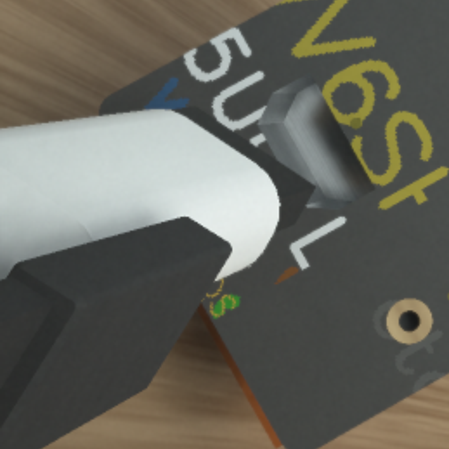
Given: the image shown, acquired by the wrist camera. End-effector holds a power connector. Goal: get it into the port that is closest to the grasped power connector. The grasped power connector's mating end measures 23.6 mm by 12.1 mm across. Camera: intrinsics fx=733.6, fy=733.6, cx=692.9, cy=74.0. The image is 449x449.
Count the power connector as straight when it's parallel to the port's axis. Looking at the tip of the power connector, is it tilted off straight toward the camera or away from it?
Toward
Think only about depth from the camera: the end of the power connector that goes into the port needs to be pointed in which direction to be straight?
Away from the camera
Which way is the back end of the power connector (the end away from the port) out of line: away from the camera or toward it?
Away from the camera
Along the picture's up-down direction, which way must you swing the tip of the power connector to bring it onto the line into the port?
Downward
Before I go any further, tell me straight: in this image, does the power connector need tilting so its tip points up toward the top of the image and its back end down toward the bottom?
No
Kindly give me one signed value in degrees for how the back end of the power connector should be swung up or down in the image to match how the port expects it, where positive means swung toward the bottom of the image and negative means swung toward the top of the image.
-3°
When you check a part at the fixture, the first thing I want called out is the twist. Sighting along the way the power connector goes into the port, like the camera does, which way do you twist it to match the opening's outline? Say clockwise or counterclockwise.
clockwise
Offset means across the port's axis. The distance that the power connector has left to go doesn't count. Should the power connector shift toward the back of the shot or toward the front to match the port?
Toward the front
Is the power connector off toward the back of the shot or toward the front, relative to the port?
Toward the back
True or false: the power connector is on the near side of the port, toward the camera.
False
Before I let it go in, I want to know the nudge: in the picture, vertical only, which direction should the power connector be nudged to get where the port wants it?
Up
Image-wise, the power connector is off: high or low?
Low
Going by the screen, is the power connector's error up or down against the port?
The error is down on the screen.
